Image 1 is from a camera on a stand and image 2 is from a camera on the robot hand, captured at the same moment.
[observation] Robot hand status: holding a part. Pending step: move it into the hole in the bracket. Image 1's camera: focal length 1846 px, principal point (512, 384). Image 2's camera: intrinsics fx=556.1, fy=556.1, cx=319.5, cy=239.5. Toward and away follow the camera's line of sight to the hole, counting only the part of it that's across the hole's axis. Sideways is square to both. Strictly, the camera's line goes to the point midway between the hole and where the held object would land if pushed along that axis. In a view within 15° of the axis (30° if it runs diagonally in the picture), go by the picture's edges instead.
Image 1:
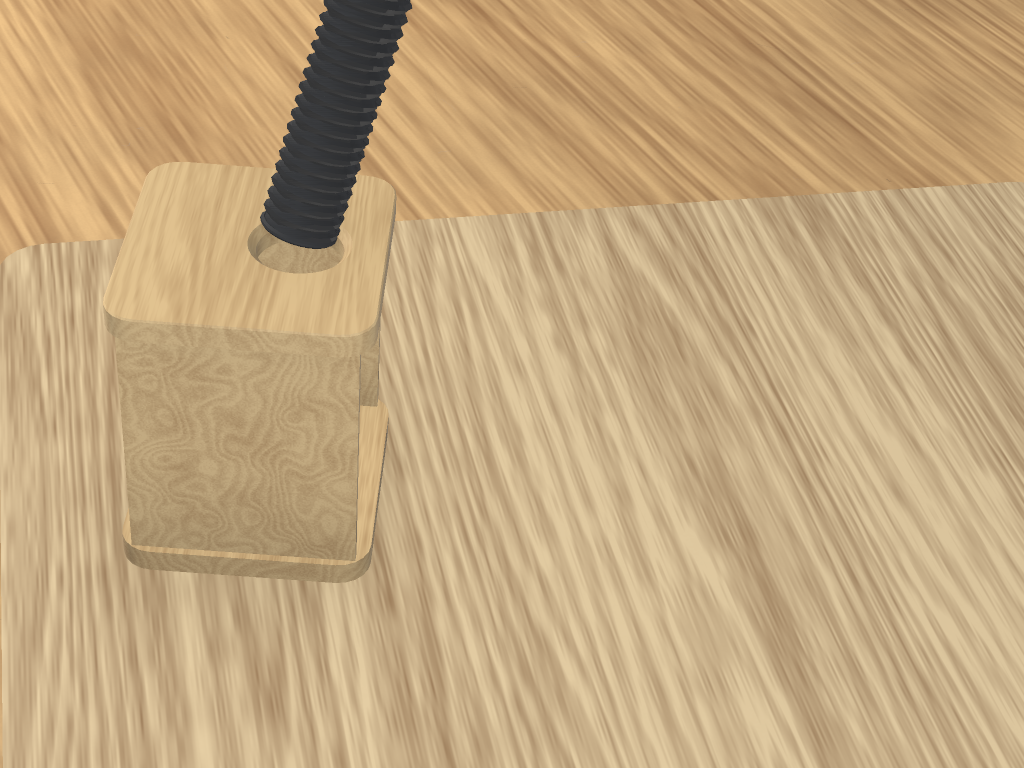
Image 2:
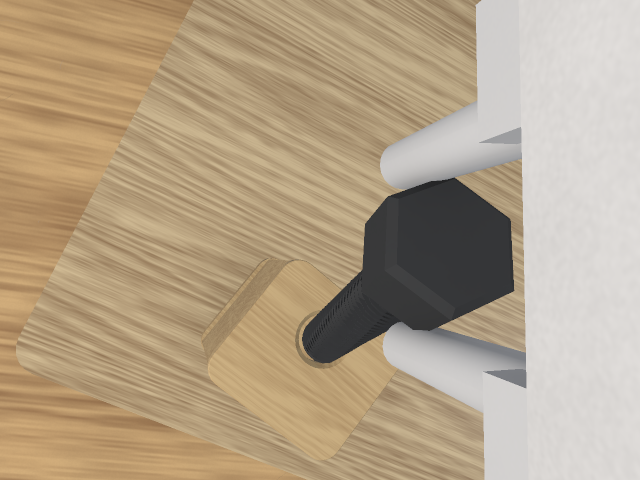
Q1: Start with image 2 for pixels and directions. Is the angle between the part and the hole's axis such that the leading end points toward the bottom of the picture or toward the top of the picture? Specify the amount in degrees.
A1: down, 16.0°
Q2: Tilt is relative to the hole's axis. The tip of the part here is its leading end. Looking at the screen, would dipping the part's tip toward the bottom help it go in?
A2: No
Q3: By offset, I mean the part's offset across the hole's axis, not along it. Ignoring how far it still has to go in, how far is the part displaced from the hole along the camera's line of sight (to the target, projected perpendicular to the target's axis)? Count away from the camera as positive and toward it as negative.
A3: -0.8 mm
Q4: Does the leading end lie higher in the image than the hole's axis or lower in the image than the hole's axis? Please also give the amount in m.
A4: lower, 0.0005 m
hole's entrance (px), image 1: (300, 243)
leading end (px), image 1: (298, 231)
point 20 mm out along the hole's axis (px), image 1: (300, 173)
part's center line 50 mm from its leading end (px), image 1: (356, 41)
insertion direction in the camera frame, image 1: [-0.07, 0.78, 0.62]
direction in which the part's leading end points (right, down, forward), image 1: [-0.32, 0.85, 0.42]
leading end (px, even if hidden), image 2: (323, 340)
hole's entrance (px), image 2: (324, 339)
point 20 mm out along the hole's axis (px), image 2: (336, 346)
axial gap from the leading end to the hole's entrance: 0.0031 m
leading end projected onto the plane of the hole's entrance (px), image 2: (322, 339)
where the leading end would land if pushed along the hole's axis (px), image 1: (298, 241)
